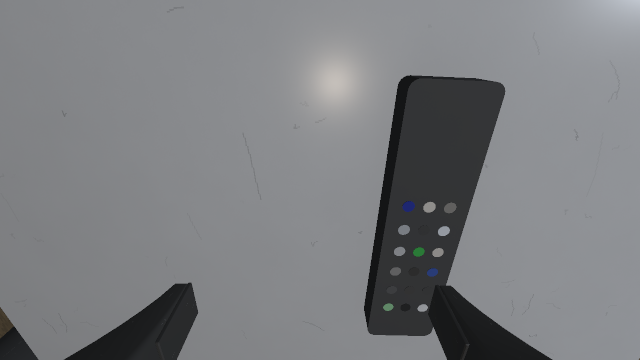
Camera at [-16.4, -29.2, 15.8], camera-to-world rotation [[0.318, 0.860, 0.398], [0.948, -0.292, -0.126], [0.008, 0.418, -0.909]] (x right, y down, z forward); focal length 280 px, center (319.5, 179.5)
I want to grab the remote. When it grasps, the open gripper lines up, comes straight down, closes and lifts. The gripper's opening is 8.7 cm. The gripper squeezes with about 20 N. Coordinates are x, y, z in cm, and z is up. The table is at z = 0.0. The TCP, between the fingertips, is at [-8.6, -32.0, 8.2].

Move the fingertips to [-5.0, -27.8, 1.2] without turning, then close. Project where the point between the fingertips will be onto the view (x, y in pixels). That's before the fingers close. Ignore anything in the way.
[398, 231]

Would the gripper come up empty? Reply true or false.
false

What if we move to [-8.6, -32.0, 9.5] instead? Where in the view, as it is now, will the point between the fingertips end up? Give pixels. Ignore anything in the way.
[313, 330]

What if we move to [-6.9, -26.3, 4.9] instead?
[440, 238]

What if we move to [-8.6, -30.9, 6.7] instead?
[340, 261]

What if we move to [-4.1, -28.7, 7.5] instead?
[417, 336]

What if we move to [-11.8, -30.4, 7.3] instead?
[328, 201]

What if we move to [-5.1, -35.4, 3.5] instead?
[279, 287]

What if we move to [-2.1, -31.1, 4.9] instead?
[368, 327]
